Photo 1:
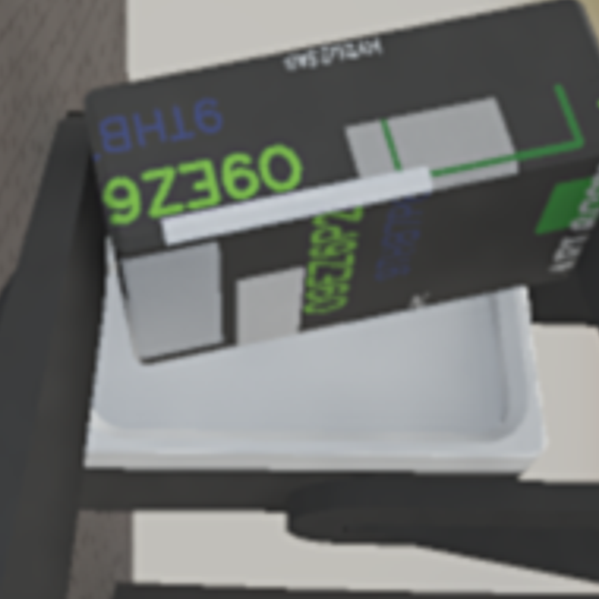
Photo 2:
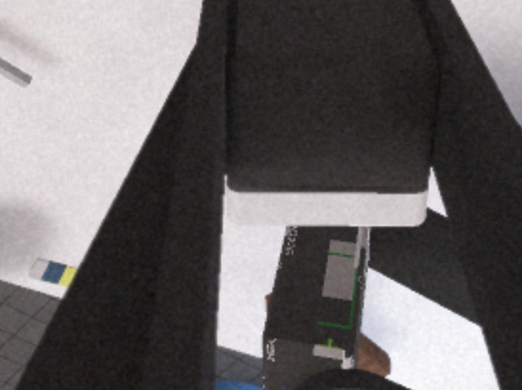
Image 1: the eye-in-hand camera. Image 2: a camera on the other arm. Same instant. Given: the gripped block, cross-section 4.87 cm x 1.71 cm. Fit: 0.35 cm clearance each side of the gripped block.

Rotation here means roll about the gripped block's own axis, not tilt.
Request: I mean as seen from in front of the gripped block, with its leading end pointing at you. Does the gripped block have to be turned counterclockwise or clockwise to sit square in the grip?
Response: counterclockwise
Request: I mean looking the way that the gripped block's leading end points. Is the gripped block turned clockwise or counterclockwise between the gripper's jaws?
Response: counterclockwise
